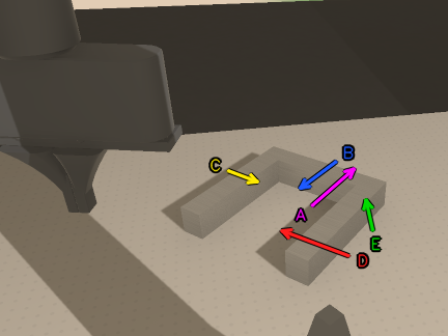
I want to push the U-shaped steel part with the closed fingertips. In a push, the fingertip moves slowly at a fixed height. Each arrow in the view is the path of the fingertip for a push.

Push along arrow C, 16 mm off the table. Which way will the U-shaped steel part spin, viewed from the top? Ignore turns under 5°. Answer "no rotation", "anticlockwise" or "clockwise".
no rotation
